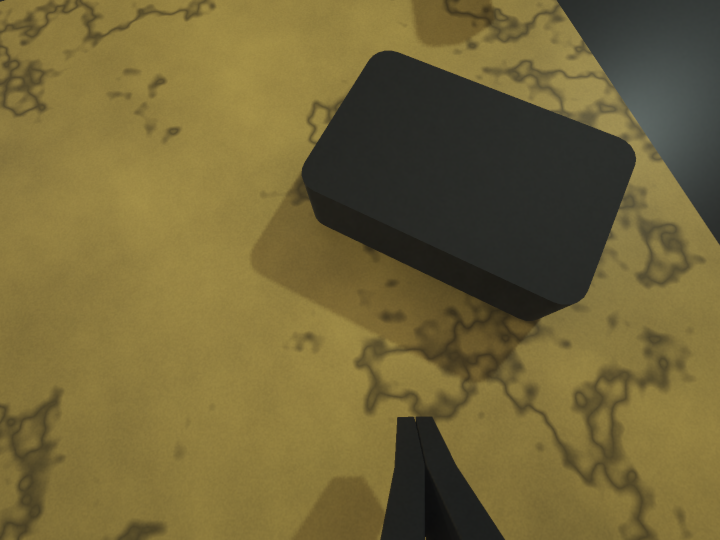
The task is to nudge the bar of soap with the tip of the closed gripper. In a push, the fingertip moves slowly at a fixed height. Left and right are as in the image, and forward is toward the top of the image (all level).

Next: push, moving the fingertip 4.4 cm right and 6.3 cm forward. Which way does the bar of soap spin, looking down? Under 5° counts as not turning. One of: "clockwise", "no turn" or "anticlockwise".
anticlockwise
